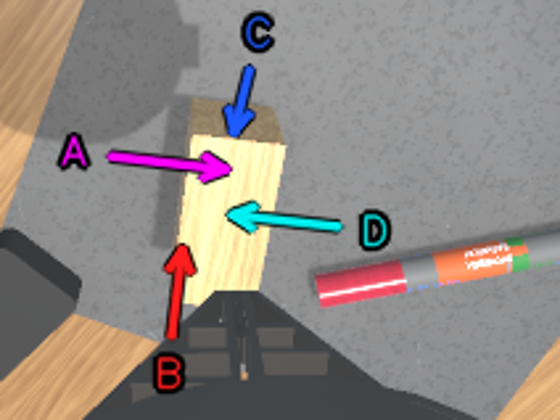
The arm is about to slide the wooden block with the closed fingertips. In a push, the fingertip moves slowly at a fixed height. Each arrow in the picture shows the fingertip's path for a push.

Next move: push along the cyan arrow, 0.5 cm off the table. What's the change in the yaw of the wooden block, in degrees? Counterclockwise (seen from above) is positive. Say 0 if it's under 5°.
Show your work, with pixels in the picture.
The push goes from [337, 226] to [232, 214].
In the picture, it goes mostly left.
The center of mass is at [222, 202]. Projected to the push's height, it's at [220, 185].
The push's line passes below the center of mass.
Pushing left, below the center of mass, turns it clockwise.
Answer: -42
